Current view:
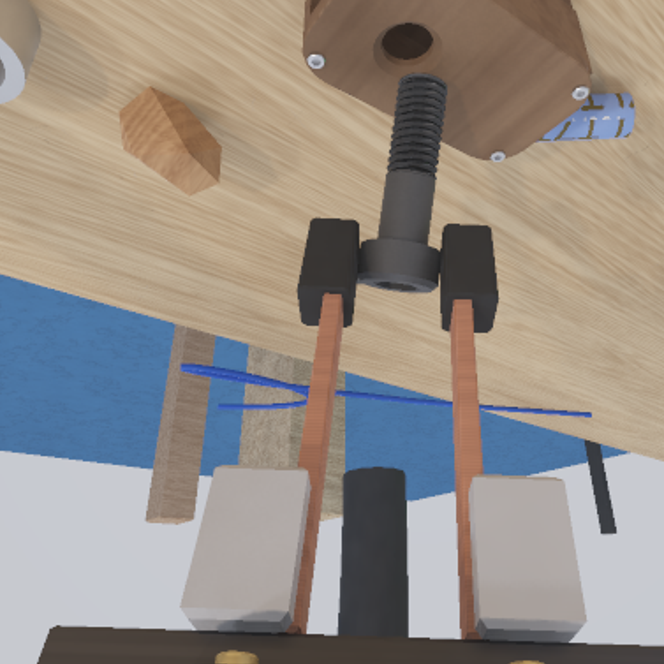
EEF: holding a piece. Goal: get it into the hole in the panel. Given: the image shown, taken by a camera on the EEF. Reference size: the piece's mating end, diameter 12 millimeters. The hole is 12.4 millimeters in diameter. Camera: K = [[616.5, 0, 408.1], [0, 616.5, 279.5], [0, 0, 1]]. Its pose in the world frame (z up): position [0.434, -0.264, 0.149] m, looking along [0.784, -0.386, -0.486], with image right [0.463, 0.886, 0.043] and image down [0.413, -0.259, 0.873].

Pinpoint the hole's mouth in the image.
(408, 51)

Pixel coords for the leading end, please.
(423, 84)

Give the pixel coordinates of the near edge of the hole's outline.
(406, 29)

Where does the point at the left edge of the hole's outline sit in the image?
(381, 53)

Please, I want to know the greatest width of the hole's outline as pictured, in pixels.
53 px

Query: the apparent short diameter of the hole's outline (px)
43 px

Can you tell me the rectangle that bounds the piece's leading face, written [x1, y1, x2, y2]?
[399, 72, 447, 95]

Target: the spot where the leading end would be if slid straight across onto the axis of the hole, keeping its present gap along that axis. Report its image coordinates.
(408, 65)

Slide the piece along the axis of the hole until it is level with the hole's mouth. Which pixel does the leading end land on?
(422, 70)

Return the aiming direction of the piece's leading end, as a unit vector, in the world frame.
[-0.22, 0.30, -0.93]

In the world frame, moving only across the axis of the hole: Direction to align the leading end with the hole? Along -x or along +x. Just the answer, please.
-x

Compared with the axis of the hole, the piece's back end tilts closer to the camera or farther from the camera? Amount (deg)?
Farther, 19 degrees

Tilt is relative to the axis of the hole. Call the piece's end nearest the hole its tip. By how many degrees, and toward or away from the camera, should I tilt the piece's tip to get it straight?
19 degrees, away from the camera.

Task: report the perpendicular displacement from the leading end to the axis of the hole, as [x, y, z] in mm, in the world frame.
[-6.7, -0.4, 0.0]

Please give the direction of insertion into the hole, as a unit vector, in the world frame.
[0.00, 0.00, -1.00]

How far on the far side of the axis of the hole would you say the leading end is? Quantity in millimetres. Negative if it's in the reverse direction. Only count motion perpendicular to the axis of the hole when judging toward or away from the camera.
6

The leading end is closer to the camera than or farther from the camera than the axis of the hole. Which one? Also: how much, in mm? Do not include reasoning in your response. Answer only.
Farther, 6 mm
